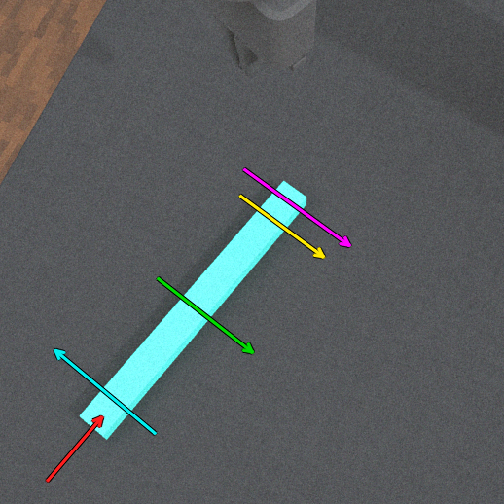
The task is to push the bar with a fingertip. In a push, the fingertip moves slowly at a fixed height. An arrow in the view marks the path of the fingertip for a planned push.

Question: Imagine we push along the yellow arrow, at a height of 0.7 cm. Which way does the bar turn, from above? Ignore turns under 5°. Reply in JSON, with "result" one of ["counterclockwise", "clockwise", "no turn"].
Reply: {"result": "clockwise"}
